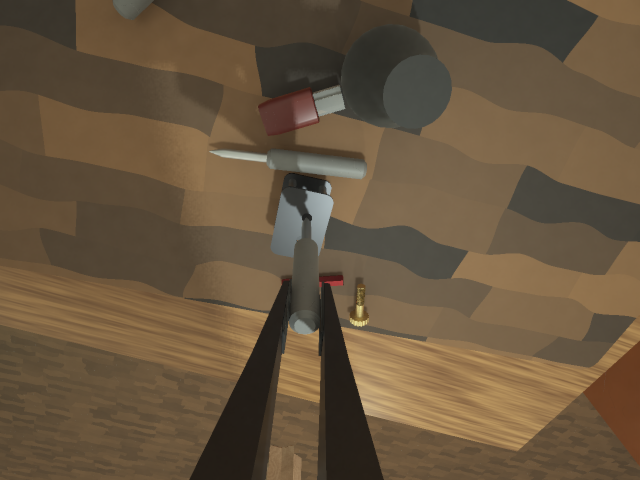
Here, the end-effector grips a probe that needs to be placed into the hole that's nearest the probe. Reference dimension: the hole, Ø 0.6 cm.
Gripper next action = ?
It's lined up and straight, so guide it straight in.
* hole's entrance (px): (306, 218)
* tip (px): (306, 218)
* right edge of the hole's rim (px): (312, 218)
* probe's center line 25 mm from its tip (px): (306, 238)
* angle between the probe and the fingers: 2°
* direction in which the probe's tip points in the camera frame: [-0.03, -0.49, 0.87]
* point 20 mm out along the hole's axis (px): (306, 234)
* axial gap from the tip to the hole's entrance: 0.0002 m
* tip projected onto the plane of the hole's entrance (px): (306, 217)
